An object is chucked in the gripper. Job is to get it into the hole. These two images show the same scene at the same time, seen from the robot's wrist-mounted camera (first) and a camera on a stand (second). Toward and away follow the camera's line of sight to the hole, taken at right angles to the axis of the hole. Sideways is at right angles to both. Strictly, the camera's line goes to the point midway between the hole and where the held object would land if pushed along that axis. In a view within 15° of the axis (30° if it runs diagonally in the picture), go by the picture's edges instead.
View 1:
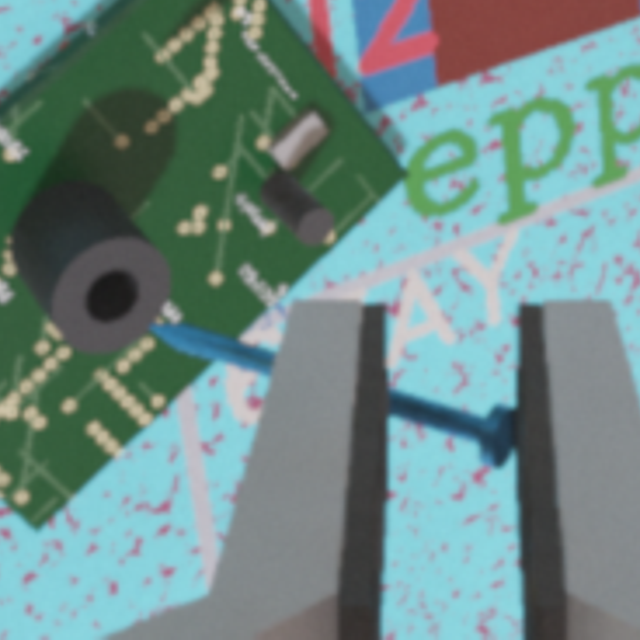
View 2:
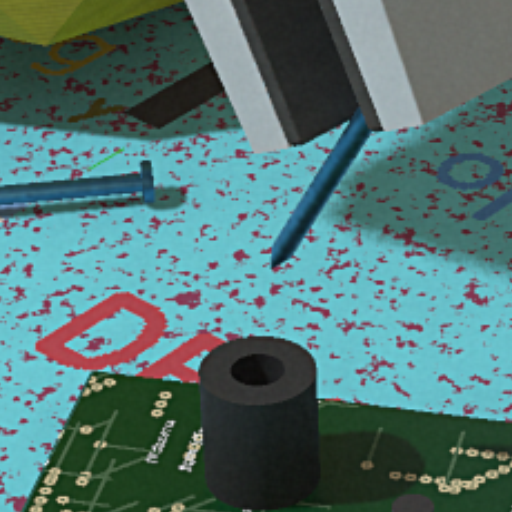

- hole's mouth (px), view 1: (112, 296)
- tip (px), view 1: (150, 326)
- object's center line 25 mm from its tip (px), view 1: (458, 423)
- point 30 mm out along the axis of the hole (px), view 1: (280, 517)
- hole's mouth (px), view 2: (257, 369)
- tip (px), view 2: (271, 267)
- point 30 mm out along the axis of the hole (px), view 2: (241, 38)
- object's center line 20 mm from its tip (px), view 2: (360, 127)
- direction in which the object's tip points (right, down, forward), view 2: [-0.37, 0.43, 0.82]
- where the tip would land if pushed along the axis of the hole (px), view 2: (275, 357)
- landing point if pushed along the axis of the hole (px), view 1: (108, 271)

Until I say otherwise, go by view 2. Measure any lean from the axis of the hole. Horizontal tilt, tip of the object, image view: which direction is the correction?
Right

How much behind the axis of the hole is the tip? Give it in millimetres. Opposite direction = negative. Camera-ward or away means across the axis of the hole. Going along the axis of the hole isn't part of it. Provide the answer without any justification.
2

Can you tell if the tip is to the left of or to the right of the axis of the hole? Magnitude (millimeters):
right, 1 mm

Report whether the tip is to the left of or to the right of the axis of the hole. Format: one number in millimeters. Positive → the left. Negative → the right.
-1

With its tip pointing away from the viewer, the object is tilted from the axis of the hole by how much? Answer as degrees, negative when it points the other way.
24
